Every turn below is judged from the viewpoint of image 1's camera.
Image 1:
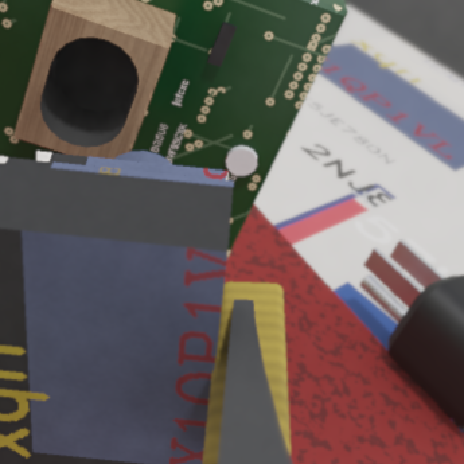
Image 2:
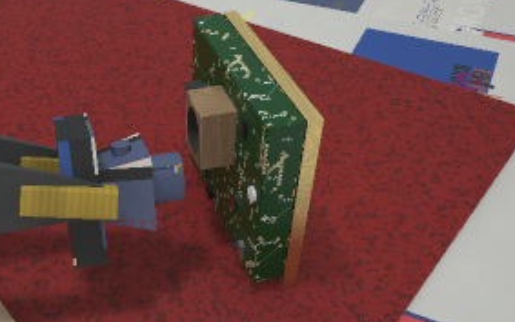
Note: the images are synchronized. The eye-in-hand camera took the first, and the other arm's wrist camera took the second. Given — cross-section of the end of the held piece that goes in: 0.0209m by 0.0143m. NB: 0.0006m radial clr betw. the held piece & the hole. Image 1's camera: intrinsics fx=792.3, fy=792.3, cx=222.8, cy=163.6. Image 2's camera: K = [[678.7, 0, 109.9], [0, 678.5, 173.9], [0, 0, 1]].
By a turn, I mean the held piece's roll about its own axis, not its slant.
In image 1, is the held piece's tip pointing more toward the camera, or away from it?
away

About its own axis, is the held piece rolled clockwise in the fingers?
yes
